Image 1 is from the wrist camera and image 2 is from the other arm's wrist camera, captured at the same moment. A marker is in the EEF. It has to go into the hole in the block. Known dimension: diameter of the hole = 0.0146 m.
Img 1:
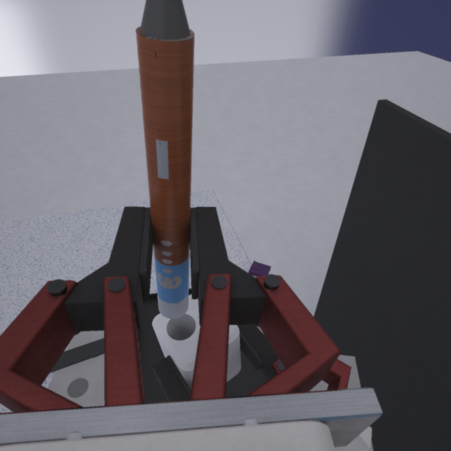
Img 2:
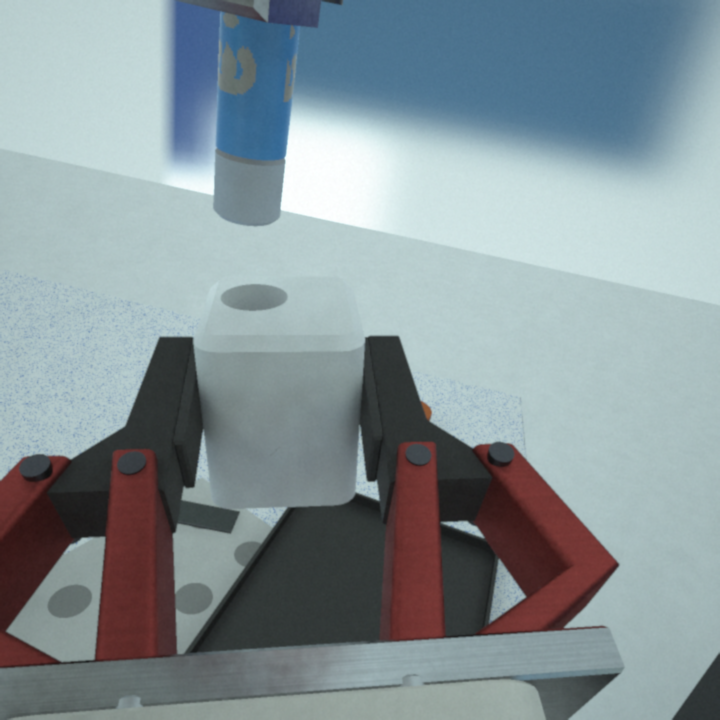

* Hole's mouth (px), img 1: (181, 326)
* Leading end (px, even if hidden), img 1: (173, 307)
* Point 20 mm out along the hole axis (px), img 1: (174, 304)
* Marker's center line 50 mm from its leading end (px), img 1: (171, 228)
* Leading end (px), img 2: (246, 215)
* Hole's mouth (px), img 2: (254, 296)
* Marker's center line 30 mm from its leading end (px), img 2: (258, 50)
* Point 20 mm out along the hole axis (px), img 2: (249, 205)
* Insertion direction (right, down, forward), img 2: [-0.05, 0.86, 0.51]
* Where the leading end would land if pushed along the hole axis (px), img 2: (251, 295)
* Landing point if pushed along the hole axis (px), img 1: (179, 326)

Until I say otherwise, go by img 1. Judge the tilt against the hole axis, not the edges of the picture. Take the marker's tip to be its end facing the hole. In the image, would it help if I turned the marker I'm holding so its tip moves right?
Yes

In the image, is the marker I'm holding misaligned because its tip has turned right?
No

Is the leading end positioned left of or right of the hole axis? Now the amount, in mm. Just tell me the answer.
Left, 0.9 mm

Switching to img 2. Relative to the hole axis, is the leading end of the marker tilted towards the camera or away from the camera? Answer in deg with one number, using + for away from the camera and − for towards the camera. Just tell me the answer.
4
